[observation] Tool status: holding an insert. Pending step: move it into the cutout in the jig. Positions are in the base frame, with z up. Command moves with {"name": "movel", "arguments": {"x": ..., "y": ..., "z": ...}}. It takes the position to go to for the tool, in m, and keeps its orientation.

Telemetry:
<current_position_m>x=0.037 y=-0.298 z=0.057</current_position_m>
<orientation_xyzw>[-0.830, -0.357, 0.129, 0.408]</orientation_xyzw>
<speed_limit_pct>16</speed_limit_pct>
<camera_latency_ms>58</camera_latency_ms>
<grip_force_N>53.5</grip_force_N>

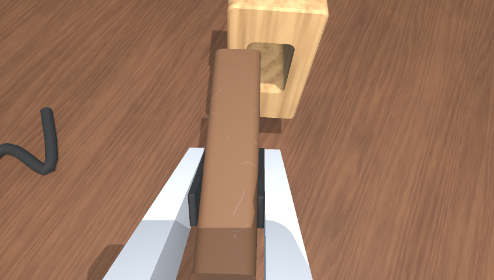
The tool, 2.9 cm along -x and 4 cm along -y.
{"name": "movel", "arguments": {"x": 0.008, "y": -0.338, "z": 0.057}}
